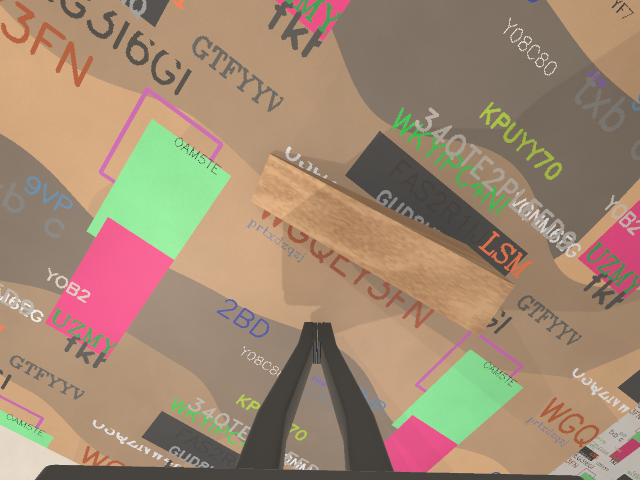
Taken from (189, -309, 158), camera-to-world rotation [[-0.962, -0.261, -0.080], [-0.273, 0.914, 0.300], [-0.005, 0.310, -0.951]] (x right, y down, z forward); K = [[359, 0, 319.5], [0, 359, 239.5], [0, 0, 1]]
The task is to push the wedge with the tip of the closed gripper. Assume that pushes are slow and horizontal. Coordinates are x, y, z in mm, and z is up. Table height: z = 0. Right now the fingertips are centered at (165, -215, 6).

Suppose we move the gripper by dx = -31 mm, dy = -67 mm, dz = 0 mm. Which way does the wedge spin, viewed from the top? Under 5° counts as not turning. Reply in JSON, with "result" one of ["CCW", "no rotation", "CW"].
{"result": "CCW"}

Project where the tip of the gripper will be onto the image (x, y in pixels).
(427, 222)

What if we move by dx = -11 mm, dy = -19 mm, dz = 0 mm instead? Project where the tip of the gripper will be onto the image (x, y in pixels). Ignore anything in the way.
(349, 304)
